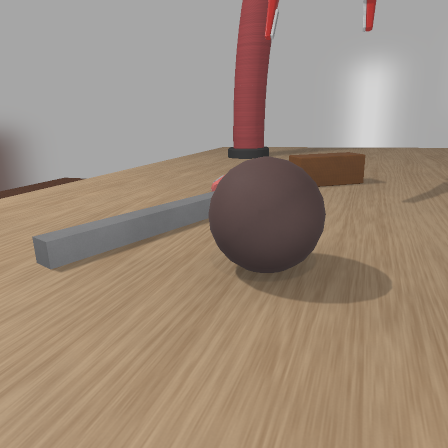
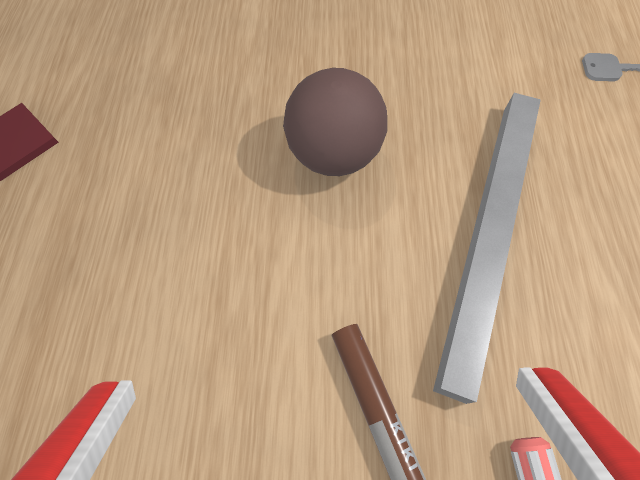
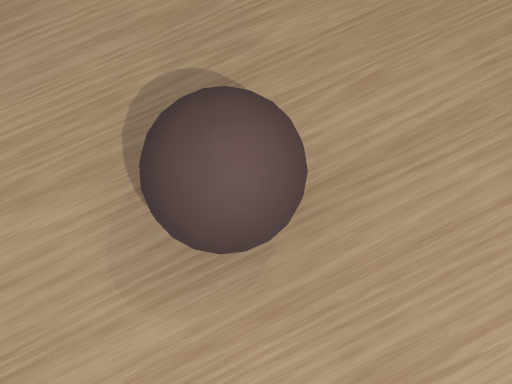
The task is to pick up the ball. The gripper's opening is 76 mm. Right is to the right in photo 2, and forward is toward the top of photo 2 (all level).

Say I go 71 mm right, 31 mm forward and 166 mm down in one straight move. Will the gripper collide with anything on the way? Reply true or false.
true
